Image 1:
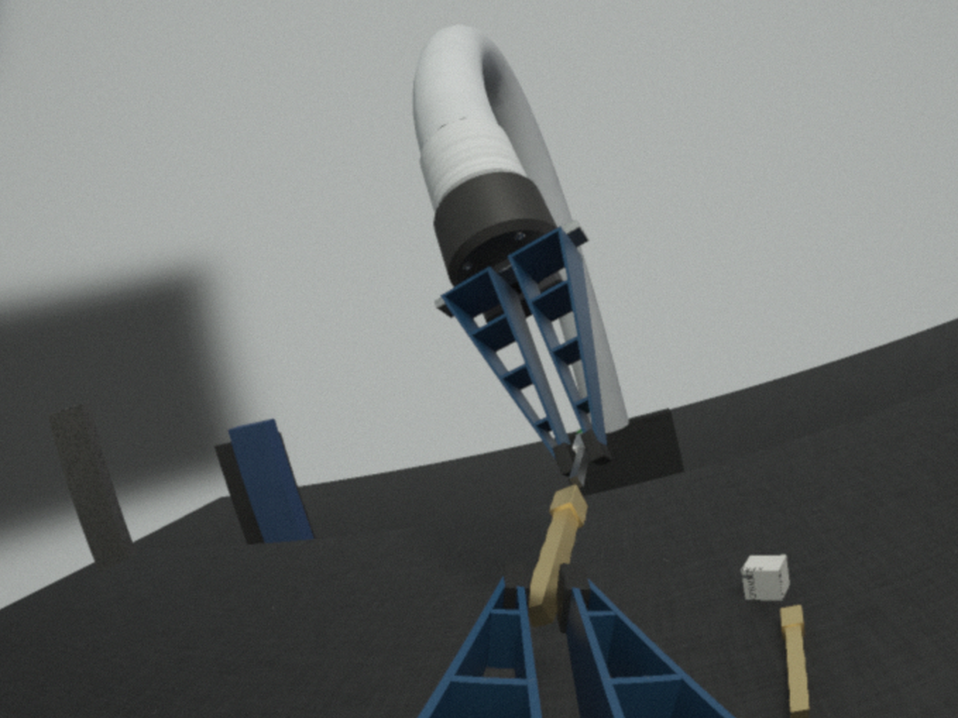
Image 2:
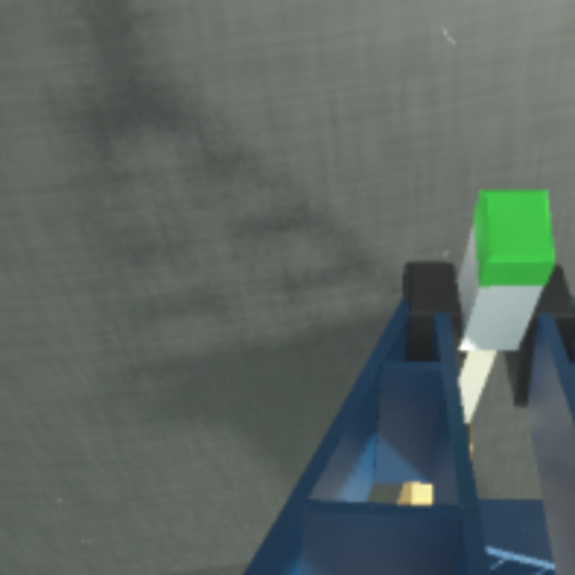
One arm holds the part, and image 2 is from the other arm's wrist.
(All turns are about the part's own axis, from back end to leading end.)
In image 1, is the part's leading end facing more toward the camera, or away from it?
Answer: Away
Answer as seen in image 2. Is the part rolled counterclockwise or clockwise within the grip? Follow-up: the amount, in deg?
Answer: 32° clockwise
